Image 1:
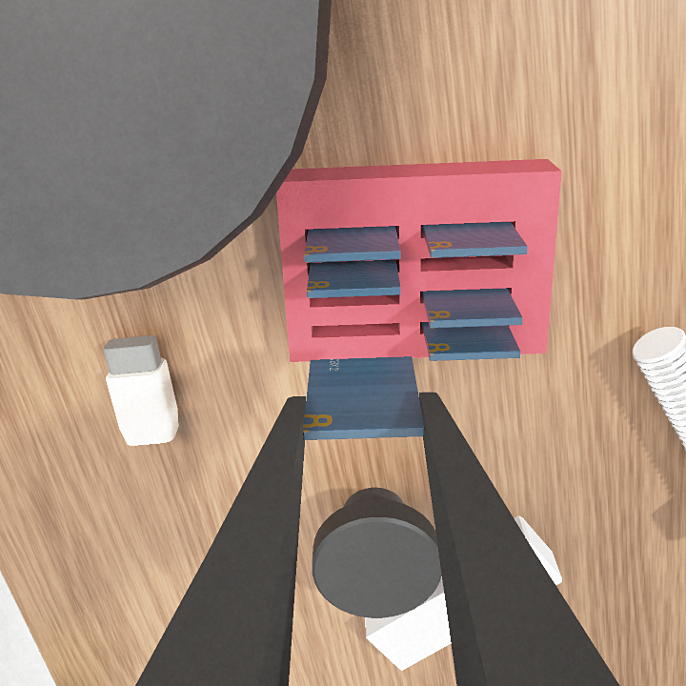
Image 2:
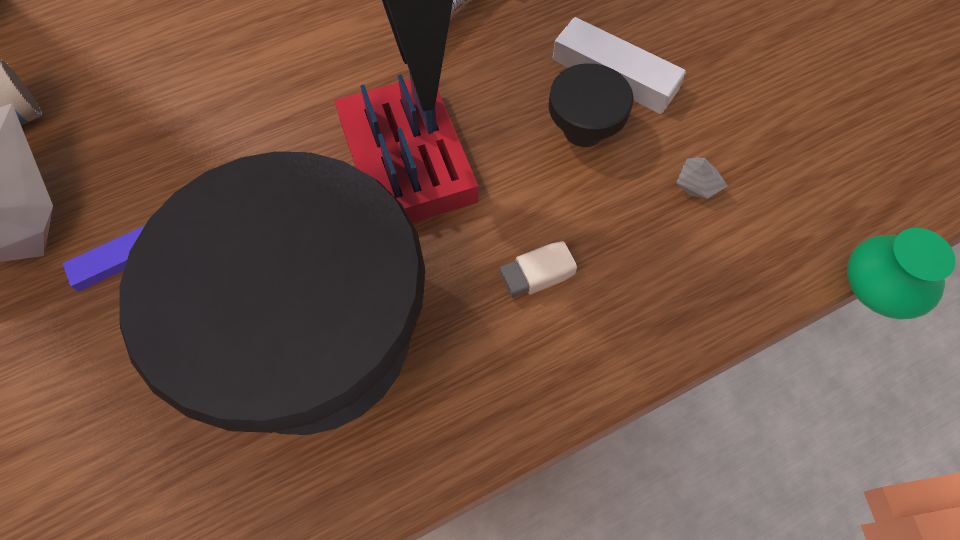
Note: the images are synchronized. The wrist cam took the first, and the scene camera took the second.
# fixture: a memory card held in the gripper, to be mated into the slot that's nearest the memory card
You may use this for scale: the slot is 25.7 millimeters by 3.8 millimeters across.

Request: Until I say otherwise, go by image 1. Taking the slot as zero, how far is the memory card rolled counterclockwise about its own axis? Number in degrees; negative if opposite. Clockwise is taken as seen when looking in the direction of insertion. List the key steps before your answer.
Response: Across its leading end, its midline runs from (310, 363) to (411, 359)
Matched to the slot, that would run from (310, 363) to (411, 359)
So it's rolled about 0°
Answer: 0
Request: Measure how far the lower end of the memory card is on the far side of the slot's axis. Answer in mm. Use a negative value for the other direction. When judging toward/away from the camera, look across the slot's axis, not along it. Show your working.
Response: Image 1: leading end at (361, 361), slot at (354, 299)
Image 2: leading end at (422, 113), slot at (428, 165)
Let g be the gap along the axis, d the offset away from image 1's camera, and s the offset to the right in image 1
s ≈ 1.3 mm
In image 1 it looks 14.7 mm out along the axis: 0.38 g + 0.93 d - 0.01 s = 14.7
In image 2 it looks 23.0 mm out along the axis: 0.57 g + 0.17 d + 0.81 s = 23.0
Solving: g = 38.5 mm, d = 0.1 mm
Answer: 0.1
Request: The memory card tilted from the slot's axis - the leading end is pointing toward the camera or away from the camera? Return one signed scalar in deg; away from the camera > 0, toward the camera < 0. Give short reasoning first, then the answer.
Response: Leading end at (361, 361)
30 mm back along its center line: (363, 429)
If it were straight, that would be at (363, 429)
The difference has a component of 0.0 px toward the camera
At about 4.26 px/mm, that's 0.0 / 4.26 = 0.0 mm
Its back end leans asin(0.0 / 30) = 0° that way
Answer: 0
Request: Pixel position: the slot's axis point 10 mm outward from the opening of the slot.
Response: (354, 313)
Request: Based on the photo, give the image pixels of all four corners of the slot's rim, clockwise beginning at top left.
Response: (308, 295), (399, 291), (399, 304), (309, 307)
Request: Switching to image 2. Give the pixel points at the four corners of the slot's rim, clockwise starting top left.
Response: (417, 146), (424, 144), (440, 184), (433, 187)
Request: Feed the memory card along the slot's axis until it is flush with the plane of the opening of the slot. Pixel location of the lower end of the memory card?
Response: (428, 163)
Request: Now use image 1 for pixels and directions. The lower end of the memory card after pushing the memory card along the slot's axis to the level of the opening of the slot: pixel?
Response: (359, 299)
